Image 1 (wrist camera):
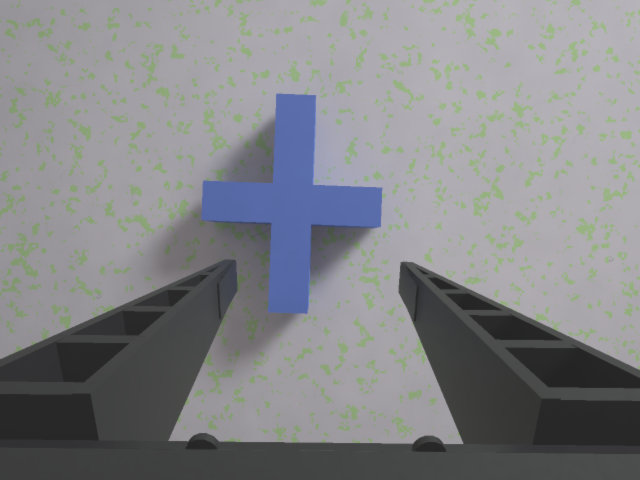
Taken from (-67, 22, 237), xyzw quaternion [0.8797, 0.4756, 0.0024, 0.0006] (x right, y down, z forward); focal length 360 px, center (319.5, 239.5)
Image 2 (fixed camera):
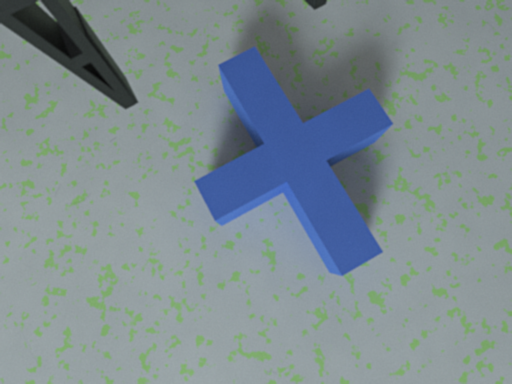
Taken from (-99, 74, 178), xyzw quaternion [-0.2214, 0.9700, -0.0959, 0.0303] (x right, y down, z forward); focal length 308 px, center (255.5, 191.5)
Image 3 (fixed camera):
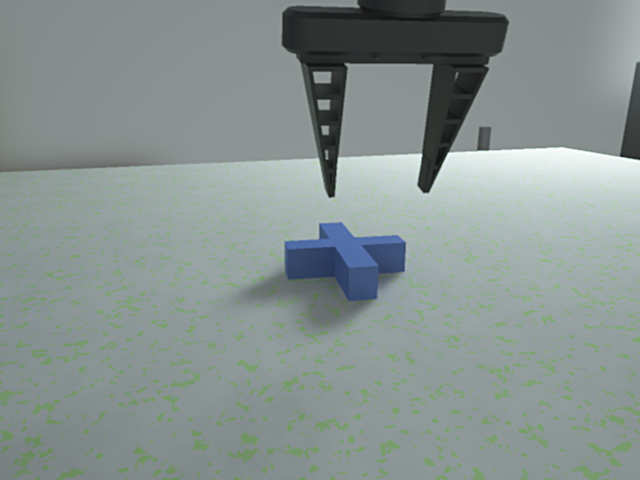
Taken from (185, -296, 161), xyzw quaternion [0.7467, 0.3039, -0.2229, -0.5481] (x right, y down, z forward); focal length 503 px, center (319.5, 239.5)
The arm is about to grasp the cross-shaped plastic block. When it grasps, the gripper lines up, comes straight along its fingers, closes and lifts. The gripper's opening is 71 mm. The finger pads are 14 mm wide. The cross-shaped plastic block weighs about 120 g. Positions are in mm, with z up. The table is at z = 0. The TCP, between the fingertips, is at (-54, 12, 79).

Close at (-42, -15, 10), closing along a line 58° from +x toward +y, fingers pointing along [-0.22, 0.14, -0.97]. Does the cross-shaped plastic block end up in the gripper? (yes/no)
yes
